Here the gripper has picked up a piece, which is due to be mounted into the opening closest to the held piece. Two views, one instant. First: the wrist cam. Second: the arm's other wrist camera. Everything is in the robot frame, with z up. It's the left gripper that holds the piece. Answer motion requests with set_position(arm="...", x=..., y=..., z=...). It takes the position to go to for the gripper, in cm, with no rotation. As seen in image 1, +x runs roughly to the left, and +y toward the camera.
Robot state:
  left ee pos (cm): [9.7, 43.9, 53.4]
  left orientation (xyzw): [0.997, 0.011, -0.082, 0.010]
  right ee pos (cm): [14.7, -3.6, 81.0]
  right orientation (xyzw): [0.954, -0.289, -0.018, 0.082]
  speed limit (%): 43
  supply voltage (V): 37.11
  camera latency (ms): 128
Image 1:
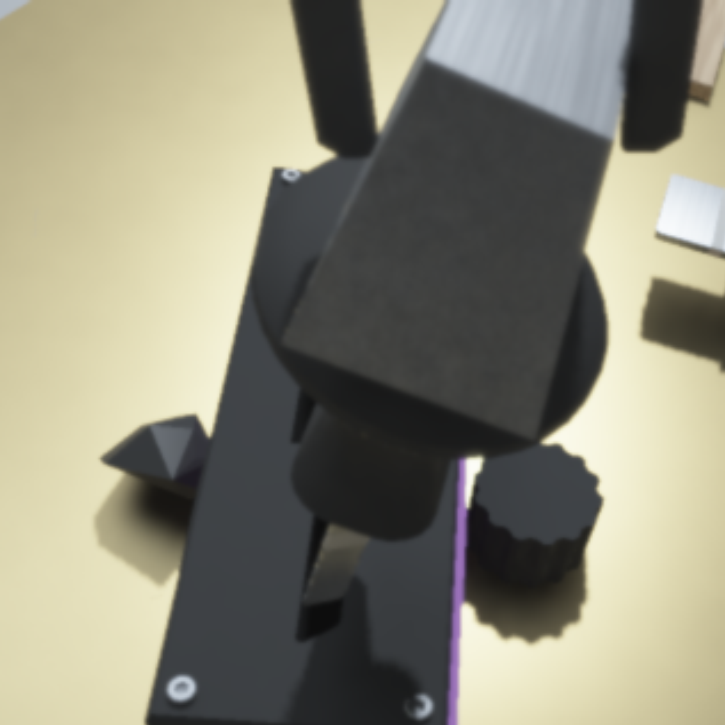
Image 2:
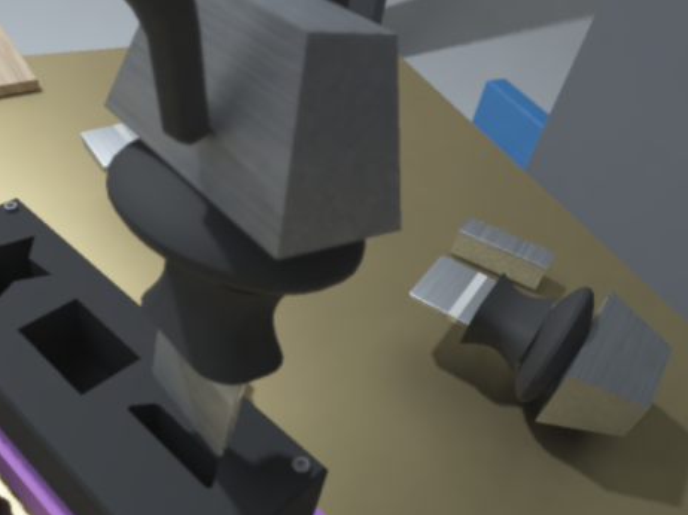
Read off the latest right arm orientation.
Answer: [0.954, -0.289, -0.018, 0.082]
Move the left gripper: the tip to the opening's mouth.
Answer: set_position(arm="left", x=10.0, y=43.6, z=52.0)
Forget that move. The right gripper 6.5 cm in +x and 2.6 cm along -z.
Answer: set_position(arm="right", x=21.2, y=-3.6, z=78.4)
